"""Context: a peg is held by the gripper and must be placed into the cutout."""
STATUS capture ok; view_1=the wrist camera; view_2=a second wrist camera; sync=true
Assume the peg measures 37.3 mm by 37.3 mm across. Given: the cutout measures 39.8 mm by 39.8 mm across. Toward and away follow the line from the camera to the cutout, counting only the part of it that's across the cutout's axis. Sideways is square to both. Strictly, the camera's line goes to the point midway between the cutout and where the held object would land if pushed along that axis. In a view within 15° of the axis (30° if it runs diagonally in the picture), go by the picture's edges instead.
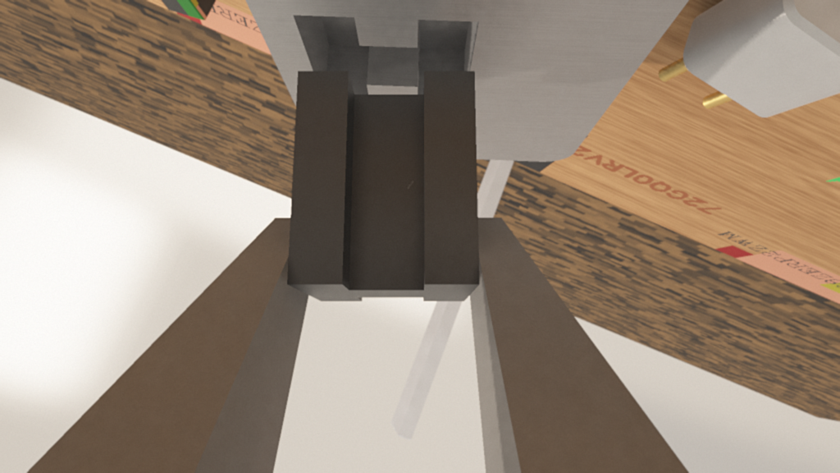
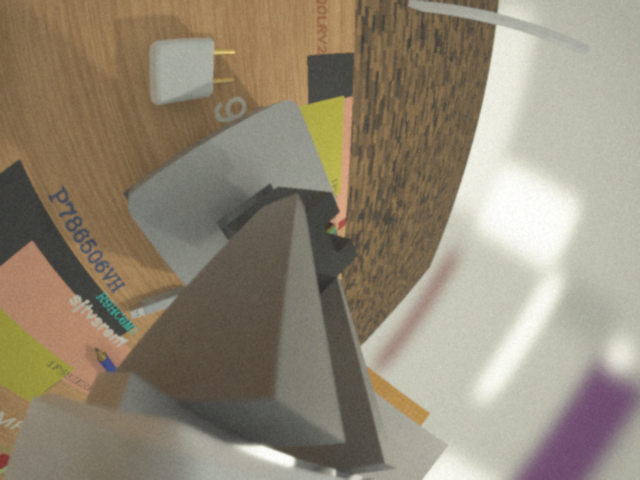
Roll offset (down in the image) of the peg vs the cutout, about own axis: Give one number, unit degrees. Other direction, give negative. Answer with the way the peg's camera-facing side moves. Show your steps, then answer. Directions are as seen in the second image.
Across its leading end, its midline runs from (243, 253) to (291, 213)
Matched to the cutout, that would run from (243, 253) to (291, 213)
So it's rolled about 0°
So: 0
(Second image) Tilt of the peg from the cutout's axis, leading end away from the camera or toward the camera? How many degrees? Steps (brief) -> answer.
If it were straight, the peg would be seen about 32° from end-on
It's seen about 31° from end-on
Its back end leans 32 - 31 = 1° toward the camera, so its leading end points away from the camera
So: away, 1°
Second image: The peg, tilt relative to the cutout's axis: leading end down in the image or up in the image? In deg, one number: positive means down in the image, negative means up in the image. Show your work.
Leading end at (268, 232)
30 mm back along its center line: (298, 244)
If it were straight, that would be at (298, 246)
The difference has a component of 2.3 px up in the image
At about 2.1 px/mm, that's 2.3 / 2.1 = 1.1 mm
Its back end leans asin(1.1 / 30) = 2° that way, so its leading end points down in the image
So: 2
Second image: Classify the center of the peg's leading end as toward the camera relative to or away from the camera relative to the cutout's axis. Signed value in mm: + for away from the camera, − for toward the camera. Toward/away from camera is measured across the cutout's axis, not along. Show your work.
The second image: leading end at (268, 232), cutout at (259, 229)
The first image: leading end at (390, 109), cutout at (390, 67)
Let g be the gap along the axis, d the offset away from the second image's camera, and s the offset downward in the second image
s ≈ -0.3 mm
In the second image it looks 5.2 mm out along the axis: 0.51 g + 0.86 d = 5.2
In the first image it looks 9.7 mm out along the axis: 0.87 g + 0.29 d - 0.41 s = 9.7
Solving: g = 11.2 mm, d = -0.6 mm
So: -0.6
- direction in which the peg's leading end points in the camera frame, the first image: [0.00, -0.98, 0.21]
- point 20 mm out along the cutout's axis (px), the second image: (276, 237)
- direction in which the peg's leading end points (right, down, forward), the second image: [-0.63, -0.21, 0.74]
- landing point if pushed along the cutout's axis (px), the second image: (259, 228)
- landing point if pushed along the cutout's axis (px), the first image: (393, 67)
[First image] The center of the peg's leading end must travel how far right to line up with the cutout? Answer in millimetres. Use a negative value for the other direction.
-0.7
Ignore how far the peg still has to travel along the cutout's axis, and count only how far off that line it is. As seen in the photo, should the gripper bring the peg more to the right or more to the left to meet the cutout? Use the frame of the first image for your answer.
It should bring it more to the left.
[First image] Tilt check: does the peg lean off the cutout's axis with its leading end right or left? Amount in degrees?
left, 2°
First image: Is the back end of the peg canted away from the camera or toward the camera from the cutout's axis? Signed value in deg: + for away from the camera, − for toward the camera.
1
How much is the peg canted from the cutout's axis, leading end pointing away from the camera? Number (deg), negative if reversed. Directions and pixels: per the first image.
-1
